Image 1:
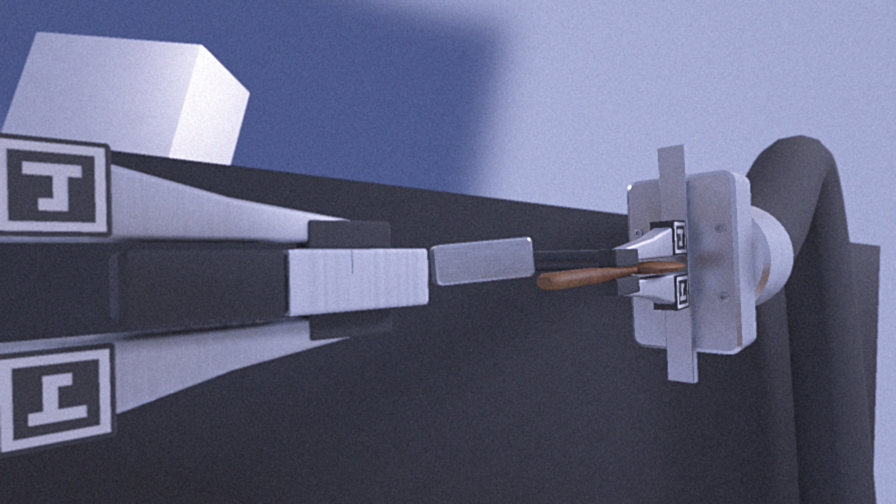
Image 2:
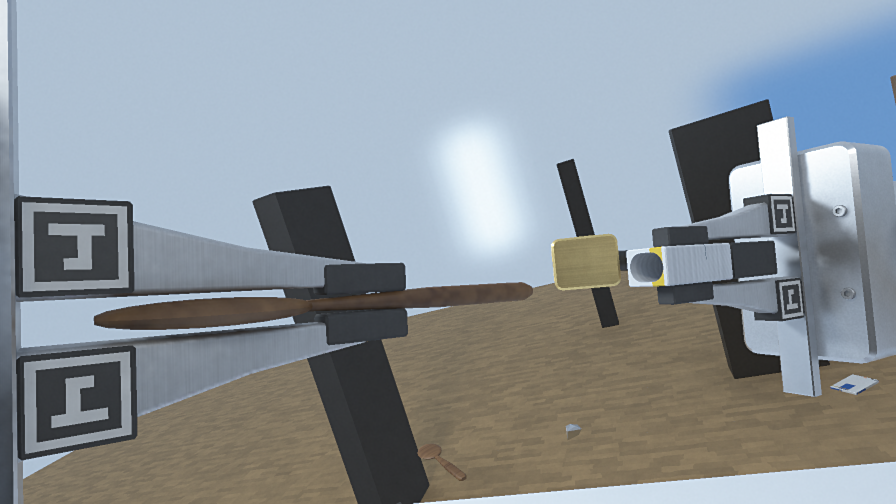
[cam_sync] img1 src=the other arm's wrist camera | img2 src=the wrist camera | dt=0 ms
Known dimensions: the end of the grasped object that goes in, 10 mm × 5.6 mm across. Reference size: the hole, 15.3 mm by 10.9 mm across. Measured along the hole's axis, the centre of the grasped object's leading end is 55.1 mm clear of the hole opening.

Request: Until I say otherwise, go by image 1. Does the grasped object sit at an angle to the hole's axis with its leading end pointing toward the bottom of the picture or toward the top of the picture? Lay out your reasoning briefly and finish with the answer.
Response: Leading end at (544, 282)
50 mm back along its center line: (610, 273)
If it were straight, that would be at (628, 276)
The difference has a component of 4.4 px toward the top of the picture
At about 2.5 px/mm, that's 4.4 / 2.5 = 1.8 mm
Its back end leans asin(1.8 / 50) = 2° that way, so its leading end points toward the bottom of the picture
=> down

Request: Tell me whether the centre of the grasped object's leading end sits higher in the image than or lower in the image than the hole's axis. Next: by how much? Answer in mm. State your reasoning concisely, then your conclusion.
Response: Leading end at (544, 282), hole at (408, 275)
Gap along the axis ≈ 55.1 mm
Pushed straight in, it lands at (406, 291)
Its miss has a component of 15.6 px toward the bottom of the picture
Scale that way ≈ 3.72 px/mm
Offset = 15.6 / 3.72 = 4.2 mm
=> lower, 4.2 mm

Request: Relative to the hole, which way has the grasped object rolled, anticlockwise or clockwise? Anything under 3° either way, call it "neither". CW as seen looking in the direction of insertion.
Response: neither

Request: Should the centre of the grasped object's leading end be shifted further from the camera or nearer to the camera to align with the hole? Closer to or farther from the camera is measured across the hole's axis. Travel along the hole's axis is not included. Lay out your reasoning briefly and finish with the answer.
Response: Image 1: leading end at (544, 282), hole at (408, 275)
Image 2: leading end at (526, 290), hole at (646, 267)
Let g be the gap along the axis, d the offset away from image 1's camera, and s the offset downward in image 1
s ≈ 4.2 mm
In image 1 it looks 45.4 mm out along the axis: 0.83 g - 0.55 d + 0.01 s = 45.4
In image 2 it looks 36.1 mm out along the axis: 0.66 g - 0.75 d + 0.06 s = 36.1
Solving: g = 55.1 mm, d = 0.7 mm
=> nearer

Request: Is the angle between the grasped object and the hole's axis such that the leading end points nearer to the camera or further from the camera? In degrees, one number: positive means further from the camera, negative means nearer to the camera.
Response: -9

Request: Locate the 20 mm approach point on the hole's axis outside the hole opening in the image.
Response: (465, 273)

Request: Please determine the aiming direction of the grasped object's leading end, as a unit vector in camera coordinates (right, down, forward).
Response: [-0.68, 0.04, -0.73]

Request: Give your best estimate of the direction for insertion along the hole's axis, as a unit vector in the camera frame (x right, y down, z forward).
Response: [-0.79, 0.02, -0.62]

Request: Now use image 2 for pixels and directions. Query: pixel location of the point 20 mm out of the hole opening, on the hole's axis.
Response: (605, 270)

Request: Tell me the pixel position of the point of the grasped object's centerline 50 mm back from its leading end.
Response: (389, 300)

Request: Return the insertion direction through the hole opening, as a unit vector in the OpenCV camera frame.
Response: [0.89, -0.05, 0.46]

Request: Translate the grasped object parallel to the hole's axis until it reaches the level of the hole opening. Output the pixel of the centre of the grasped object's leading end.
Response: (648, 278)

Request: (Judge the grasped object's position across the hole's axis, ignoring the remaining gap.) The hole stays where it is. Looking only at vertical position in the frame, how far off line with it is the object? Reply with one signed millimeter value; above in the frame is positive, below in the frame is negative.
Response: -4.3 mm

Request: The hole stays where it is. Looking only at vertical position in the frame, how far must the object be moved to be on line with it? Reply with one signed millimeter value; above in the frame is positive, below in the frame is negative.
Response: +4.3 mm
